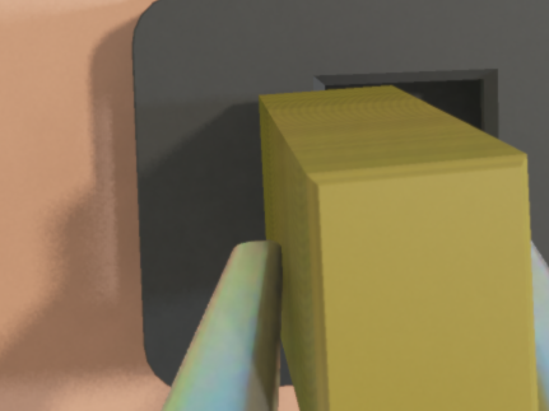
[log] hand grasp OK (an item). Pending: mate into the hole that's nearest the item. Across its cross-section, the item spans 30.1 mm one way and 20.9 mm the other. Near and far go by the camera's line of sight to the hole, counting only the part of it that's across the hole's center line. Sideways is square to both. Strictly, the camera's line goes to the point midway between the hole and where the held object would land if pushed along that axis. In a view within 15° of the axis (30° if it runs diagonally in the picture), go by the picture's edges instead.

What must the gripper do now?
Tilt the item's back end 6° to the left, pivoting on its tip. Move the item 11.5 mm to the right and 8.5 mm further from the camera. Then slide it straight in.
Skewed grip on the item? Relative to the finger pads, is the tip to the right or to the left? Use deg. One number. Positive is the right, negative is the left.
-9
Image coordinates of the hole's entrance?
(408, 190)
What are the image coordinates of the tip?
(329, 184)
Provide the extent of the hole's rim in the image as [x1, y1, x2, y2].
[325, 80, 489, 301]
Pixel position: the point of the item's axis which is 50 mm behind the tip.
(401, 288)
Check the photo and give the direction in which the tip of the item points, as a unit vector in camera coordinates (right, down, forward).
[-0.19, -0.01, 0.98]
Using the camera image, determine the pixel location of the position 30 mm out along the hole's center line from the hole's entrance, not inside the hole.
(441, 250)
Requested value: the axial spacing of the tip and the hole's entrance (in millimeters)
8.4 mm
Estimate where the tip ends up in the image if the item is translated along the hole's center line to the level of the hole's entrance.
(326, 171)
